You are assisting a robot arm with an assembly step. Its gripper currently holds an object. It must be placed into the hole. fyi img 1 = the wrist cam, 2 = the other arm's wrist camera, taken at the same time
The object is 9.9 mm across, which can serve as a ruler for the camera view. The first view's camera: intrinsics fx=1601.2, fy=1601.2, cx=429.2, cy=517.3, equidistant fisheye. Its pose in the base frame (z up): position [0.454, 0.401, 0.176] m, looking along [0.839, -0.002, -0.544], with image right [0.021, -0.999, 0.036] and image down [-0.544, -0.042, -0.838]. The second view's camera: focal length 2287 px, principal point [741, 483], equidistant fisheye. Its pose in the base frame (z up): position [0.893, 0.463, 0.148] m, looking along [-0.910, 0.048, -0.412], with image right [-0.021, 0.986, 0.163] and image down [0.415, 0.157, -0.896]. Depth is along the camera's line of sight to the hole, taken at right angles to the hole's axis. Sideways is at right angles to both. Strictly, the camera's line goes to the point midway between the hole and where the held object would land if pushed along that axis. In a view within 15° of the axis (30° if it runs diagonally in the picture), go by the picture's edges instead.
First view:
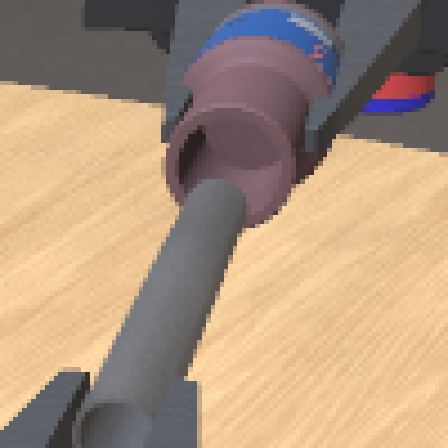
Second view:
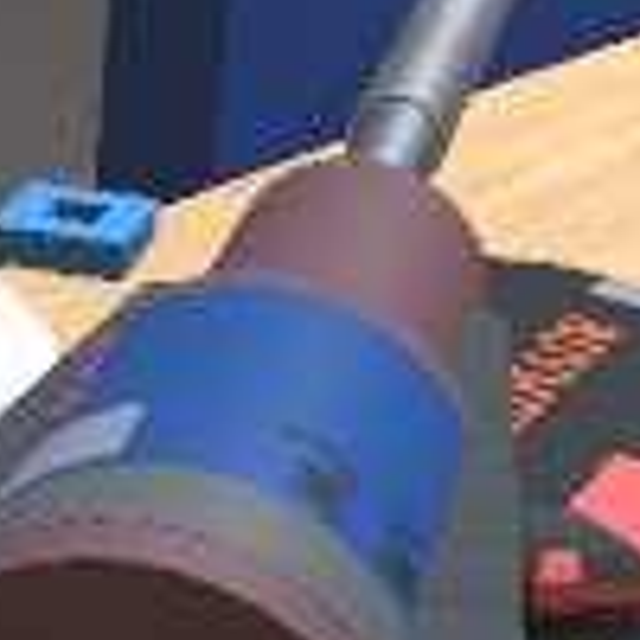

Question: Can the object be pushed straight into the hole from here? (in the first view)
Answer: Yes. It's lined up and straight, so slide it straight in.
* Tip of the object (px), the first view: [216, 208]
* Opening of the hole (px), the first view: [229, 169]
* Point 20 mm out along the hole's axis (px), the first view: [212, 204]
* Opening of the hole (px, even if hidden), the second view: [358, 281]
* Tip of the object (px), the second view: [395, 143]
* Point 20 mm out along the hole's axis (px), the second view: [397, 196]
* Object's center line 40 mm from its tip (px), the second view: [455, 22]
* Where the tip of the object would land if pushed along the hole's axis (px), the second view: [338, 256]
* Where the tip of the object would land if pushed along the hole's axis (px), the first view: [240, 158]

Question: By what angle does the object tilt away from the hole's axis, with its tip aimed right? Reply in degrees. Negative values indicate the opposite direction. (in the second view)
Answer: 0
